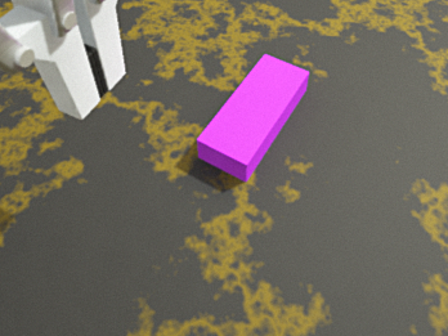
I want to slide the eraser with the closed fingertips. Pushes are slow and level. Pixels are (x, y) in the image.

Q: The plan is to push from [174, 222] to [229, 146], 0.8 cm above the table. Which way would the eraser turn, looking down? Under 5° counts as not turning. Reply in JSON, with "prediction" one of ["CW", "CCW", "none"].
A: {"prediction": "none"}
